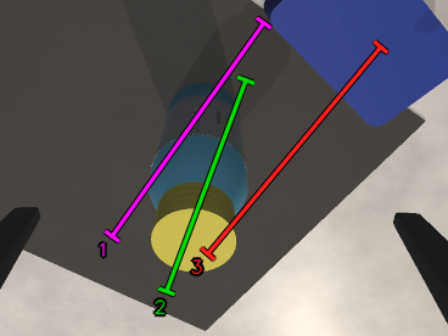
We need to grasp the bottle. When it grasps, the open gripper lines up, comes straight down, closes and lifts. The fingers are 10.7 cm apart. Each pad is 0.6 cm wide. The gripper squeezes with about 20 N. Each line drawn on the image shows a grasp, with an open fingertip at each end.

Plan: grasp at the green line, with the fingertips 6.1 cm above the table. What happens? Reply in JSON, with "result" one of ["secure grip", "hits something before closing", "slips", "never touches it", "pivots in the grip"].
{"result": "secure grip"}
